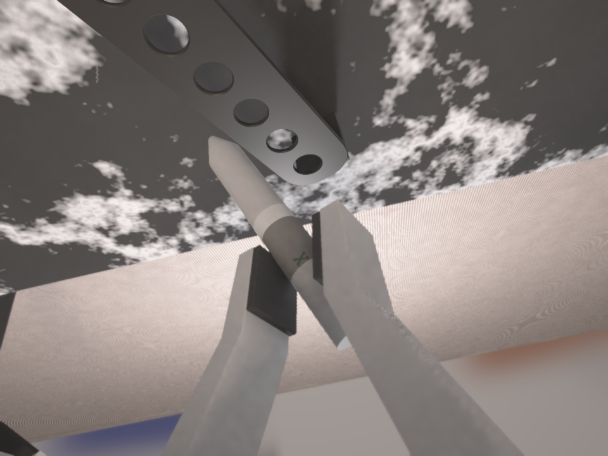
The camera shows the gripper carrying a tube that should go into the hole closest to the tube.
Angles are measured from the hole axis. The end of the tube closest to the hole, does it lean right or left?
It leans left.

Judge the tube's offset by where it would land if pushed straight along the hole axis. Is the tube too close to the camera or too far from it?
Too far

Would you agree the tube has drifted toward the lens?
No

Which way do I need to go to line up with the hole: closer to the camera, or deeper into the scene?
Closer to the camera.

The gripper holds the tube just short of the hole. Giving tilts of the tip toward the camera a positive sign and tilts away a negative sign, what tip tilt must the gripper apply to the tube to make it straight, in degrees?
+7°

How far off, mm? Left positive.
1.3 mm
